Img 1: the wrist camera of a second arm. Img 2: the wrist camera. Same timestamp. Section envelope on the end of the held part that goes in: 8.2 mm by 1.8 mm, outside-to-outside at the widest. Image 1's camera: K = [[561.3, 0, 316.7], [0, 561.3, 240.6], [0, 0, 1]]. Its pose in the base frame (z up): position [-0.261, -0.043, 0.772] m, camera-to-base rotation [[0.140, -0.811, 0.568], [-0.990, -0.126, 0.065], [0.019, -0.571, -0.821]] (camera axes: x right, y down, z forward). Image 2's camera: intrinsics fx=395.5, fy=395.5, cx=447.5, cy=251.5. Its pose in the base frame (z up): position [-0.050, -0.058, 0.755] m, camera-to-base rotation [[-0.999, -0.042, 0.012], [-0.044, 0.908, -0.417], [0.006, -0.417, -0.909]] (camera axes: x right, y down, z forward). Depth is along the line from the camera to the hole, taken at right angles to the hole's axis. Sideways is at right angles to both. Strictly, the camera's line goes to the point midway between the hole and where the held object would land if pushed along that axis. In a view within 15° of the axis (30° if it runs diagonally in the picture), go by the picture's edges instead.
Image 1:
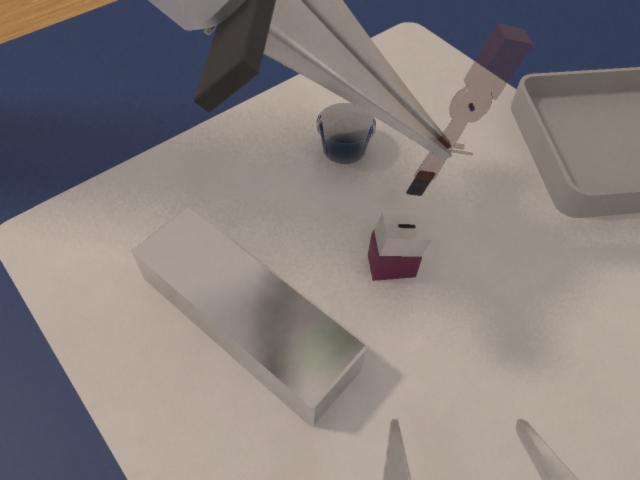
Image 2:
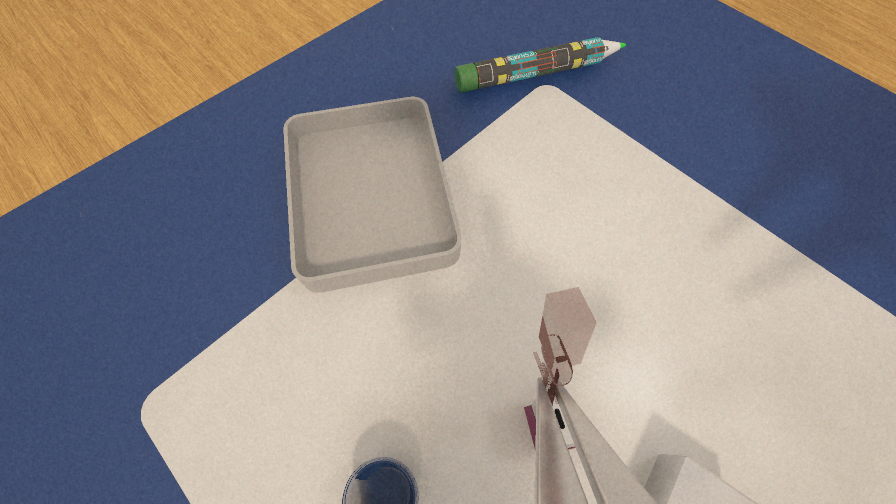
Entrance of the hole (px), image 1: (406, 226)
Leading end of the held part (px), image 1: (413, 193)
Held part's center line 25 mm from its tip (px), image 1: (438, 155)
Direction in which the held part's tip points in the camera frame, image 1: [-0.29, 0.60, 0.74]
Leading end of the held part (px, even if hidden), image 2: (541, 413)
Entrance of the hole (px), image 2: (559, 418)
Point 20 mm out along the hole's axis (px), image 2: (569, 407)
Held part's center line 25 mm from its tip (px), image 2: (547, 391)
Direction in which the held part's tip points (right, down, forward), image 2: [0.09, 0.64, 0.76]
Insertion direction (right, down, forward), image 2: [0.03, 0.57, 0.82]
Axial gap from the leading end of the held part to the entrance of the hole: 12 mm
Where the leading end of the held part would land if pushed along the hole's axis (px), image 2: (537, 419)
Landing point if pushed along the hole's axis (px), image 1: (405, 209)
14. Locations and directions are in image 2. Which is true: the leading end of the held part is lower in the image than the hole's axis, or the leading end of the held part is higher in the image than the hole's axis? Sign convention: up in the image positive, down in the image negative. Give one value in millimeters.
0
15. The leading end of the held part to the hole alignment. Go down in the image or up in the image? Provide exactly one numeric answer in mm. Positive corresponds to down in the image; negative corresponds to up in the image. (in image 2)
0
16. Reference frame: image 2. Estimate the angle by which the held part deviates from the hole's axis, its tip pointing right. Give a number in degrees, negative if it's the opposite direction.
+4
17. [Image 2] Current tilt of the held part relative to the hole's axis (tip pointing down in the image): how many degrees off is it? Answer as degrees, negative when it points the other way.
+6
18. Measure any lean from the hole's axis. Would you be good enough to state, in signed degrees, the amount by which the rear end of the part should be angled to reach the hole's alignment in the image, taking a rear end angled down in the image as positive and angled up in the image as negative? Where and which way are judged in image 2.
+6°
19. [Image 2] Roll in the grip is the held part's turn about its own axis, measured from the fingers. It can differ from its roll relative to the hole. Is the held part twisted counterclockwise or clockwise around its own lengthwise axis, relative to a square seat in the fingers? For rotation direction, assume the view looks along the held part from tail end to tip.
Counterclockwise
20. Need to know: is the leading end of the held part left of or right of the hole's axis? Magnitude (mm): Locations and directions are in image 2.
10 mm left
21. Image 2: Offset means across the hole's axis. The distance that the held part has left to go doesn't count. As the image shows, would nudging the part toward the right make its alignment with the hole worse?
No
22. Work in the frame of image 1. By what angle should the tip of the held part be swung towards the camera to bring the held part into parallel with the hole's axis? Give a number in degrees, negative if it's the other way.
-5
